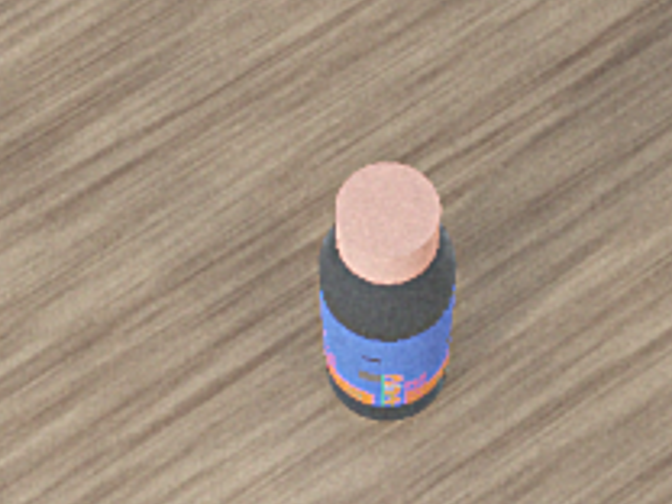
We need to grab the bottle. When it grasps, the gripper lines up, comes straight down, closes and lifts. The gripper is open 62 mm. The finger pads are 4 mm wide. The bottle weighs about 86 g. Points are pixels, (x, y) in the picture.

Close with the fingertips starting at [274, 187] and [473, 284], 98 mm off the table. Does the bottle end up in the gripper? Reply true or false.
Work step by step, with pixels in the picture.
Way in: clear.
The fingers overlap it by 17 mm from their tips.
Width at the pads: 28 mm
Once gripped, the pads press on it head-on.
Weight: about 86 g
Center of mass: [387, 302], 2 mm horizontally from the middle of where it's gripped
The pads can hold that.
Answer: true
